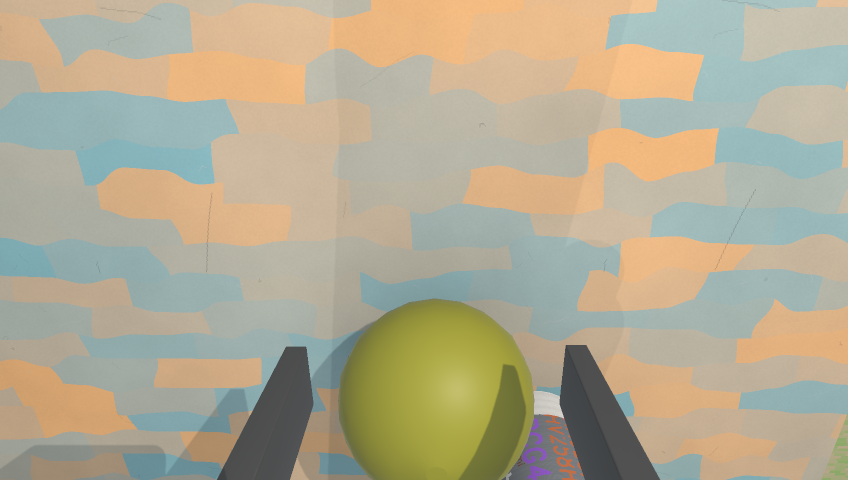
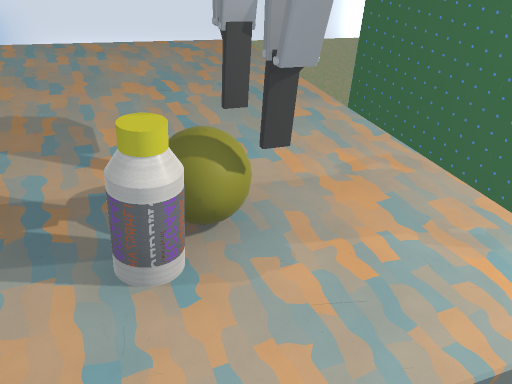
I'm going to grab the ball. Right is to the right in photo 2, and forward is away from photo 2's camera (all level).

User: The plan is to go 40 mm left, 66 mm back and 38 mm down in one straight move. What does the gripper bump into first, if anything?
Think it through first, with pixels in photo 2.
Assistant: Path of the gripper's tip: [253, 124] to [185, 216]
Height above the table: 71 mm to 33 mm
After 24 mm, a finger hits the ball at [207, 130].
Answer: The ball
